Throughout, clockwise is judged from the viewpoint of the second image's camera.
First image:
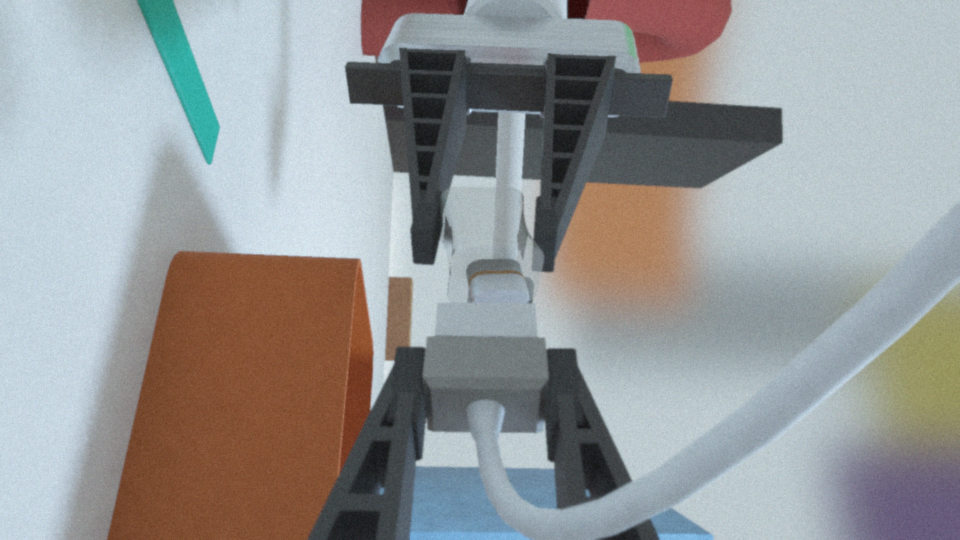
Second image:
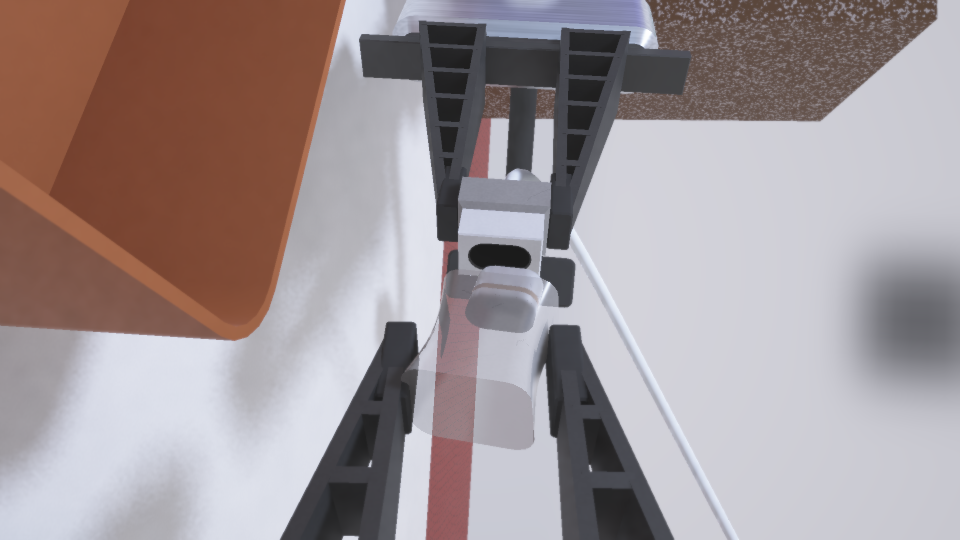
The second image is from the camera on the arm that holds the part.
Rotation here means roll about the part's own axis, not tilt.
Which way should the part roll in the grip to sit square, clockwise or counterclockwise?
Clockwise

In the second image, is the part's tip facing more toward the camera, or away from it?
Away
